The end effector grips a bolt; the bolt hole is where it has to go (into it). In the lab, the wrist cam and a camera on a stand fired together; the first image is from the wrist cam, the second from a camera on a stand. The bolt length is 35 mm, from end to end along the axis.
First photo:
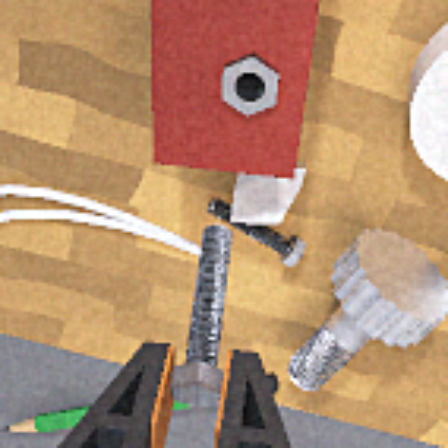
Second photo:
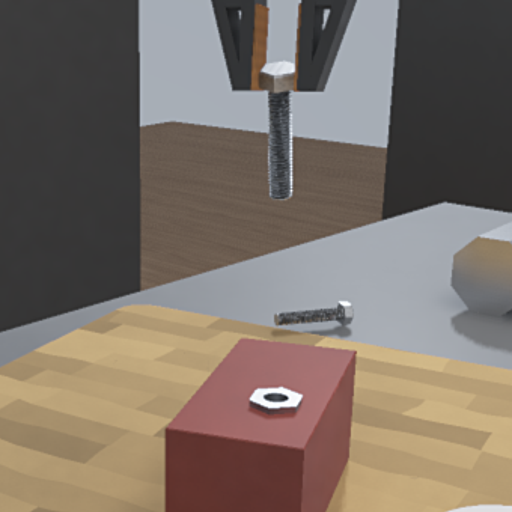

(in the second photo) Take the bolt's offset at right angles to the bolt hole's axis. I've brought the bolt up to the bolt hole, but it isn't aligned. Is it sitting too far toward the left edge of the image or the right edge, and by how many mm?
The left edge, 1.1 mm
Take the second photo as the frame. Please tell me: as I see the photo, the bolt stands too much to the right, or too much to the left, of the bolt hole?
Too much to the left
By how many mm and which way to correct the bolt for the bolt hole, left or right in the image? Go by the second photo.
1.1 mm right
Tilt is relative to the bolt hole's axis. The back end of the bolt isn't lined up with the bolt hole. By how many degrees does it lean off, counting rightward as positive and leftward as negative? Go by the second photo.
-3°
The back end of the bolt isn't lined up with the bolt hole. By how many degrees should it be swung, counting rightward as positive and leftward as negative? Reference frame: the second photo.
+3°
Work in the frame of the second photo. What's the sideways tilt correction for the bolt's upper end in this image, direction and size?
Right, 3°
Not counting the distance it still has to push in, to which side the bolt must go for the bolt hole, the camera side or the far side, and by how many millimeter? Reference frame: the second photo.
To the camera side, 1.6 mm.
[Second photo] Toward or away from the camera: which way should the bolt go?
Toward the camera
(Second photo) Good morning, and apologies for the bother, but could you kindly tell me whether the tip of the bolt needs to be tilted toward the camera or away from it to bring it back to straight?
Toward
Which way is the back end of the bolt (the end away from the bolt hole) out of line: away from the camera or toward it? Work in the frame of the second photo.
Toward it
